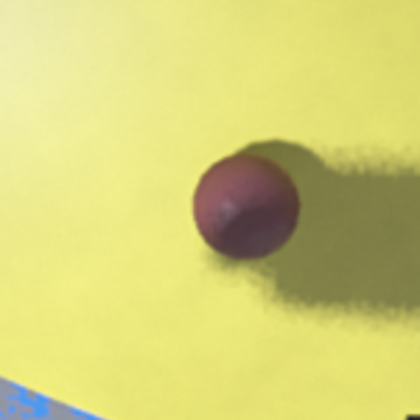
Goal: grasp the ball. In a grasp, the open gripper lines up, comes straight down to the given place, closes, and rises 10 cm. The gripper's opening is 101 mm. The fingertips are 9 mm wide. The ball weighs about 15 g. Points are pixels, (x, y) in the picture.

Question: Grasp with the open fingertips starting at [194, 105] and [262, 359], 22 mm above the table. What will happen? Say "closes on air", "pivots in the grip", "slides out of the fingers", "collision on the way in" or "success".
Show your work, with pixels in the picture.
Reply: Way in: clear.
The fingers overlap it by 14 mm from their tips.
Width at the pads: 33 mm
Once gripped, the pads press on it about 20° from head-on.
Weight: about 15 g
Center of mass: [245, 206], 7 mm horizontally from the middle of where it's gripped
The pads can hold that.
Answer: success
